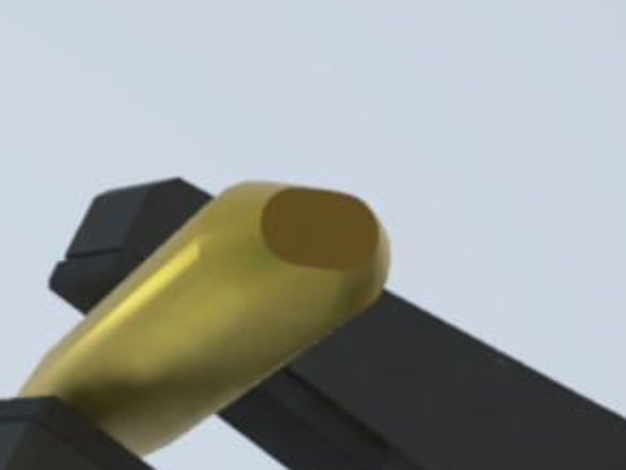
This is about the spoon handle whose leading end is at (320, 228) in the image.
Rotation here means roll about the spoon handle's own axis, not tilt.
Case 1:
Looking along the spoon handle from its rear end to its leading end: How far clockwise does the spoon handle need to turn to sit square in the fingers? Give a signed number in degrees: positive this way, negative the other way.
-22
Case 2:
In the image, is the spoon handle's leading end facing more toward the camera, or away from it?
Toward
